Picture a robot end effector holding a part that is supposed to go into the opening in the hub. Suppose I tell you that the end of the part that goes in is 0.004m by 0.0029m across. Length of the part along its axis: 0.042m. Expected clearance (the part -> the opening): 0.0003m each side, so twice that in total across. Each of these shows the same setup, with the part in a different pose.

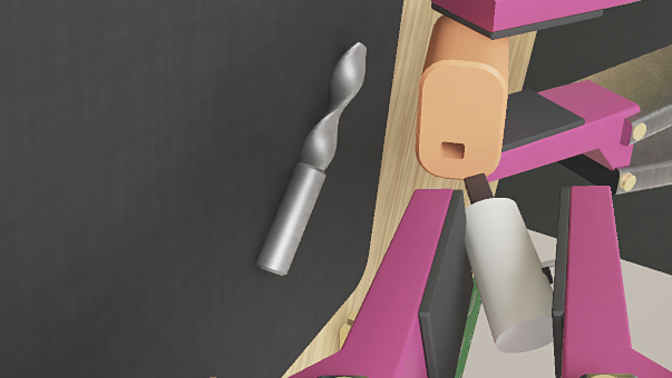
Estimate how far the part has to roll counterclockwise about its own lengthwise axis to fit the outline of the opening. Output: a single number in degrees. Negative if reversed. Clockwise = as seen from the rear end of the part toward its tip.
-16
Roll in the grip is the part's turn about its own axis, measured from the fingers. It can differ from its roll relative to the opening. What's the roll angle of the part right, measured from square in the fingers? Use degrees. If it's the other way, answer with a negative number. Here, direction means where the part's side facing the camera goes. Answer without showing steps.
-5
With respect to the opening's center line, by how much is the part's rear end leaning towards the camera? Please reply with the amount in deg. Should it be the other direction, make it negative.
0
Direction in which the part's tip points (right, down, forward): [-0.27, -0.52, 0.81]

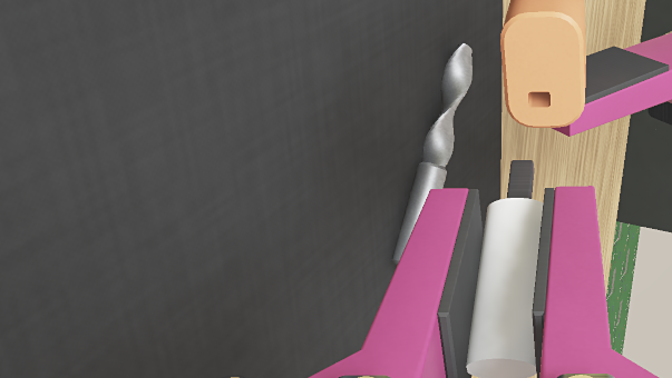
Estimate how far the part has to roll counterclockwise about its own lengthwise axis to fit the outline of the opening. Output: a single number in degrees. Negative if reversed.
0
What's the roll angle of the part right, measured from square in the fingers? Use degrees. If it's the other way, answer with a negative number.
0
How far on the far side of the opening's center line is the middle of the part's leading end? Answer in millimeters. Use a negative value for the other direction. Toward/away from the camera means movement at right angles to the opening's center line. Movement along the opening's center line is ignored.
1
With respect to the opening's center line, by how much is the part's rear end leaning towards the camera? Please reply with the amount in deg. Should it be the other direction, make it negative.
-17
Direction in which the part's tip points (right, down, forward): [0.04, -0.72, 0.70]

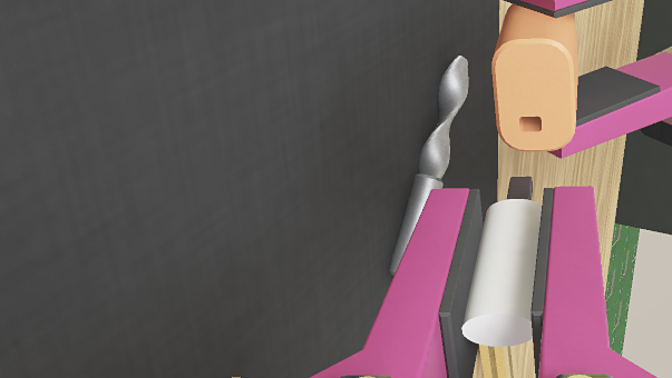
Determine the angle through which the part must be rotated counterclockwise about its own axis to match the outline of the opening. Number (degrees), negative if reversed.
0
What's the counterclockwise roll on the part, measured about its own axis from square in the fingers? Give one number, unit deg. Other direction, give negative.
0
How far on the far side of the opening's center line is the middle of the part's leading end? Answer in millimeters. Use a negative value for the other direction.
0
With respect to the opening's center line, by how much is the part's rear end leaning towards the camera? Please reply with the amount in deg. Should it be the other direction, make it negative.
0
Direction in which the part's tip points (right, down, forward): [0.04, -0.49, 0.87]

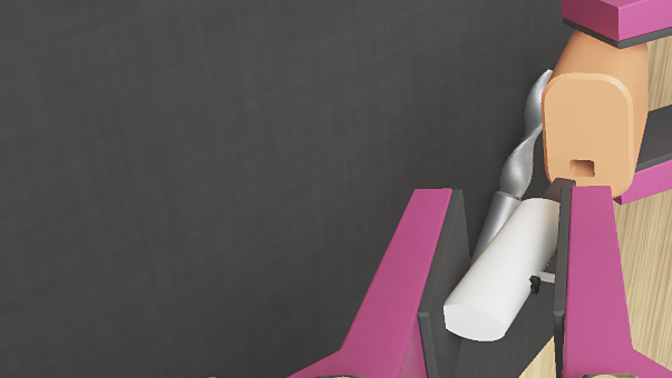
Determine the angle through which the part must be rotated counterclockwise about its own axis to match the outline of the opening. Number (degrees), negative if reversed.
2
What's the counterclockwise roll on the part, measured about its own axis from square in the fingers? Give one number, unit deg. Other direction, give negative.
-2
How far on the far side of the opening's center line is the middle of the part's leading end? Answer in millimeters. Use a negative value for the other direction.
3
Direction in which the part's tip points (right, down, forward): [0.33, -0.46, 0.83]

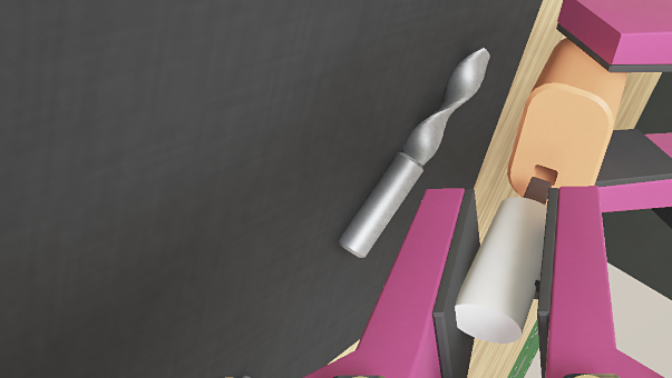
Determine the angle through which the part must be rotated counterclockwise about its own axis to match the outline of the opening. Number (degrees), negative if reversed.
0
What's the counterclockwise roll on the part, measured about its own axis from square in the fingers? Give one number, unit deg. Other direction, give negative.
-18
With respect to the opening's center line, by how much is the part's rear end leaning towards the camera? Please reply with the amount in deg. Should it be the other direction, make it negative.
0
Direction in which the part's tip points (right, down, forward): [0.17, -0.45, 0.88]

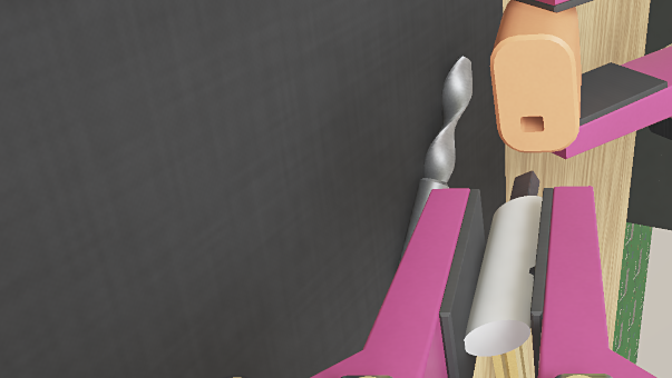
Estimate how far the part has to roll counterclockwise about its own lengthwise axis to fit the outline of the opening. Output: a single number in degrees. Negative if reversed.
-24
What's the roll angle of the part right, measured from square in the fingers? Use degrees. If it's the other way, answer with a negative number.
-25
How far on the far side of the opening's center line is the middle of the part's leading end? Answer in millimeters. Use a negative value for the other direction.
2
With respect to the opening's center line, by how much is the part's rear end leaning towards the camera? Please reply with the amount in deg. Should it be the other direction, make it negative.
-3
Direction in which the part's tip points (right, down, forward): [0.07, -0.53, 0.84]

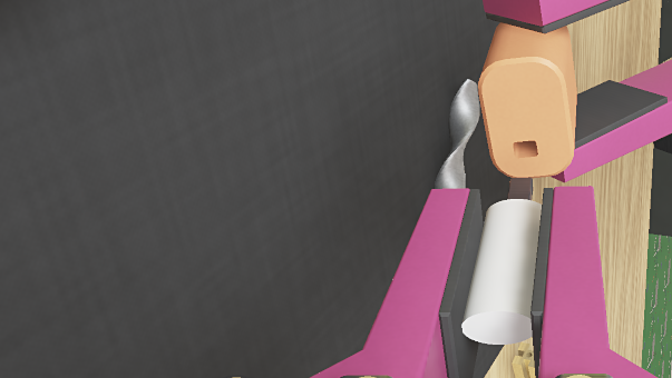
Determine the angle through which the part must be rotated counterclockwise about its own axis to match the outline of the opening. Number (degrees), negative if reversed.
5
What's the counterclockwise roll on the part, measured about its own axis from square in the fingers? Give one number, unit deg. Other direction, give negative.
0
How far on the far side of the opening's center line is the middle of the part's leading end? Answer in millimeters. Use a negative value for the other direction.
2
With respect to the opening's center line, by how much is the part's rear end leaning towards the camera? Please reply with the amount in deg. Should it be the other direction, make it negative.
0
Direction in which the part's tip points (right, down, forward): [0.04, -0.47, 0.88]

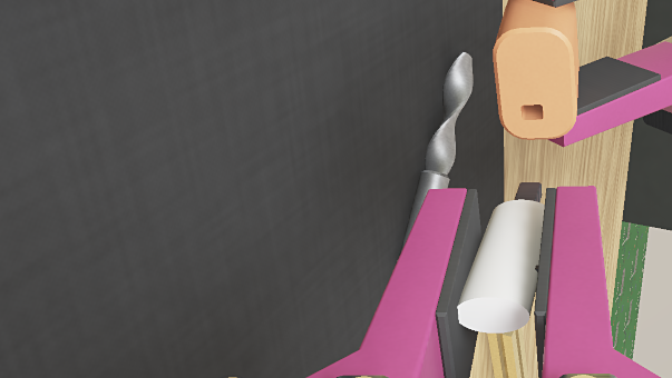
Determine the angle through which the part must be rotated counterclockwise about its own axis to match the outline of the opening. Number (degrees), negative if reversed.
1
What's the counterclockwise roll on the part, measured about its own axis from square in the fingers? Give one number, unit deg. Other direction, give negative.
0
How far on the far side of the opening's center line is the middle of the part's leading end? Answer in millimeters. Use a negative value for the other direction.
2
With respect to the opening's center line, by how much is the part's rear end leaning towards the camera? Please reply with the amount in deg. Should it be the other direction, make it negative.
4
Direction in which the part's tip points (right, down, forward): [0.10, -0.40, 0.91]
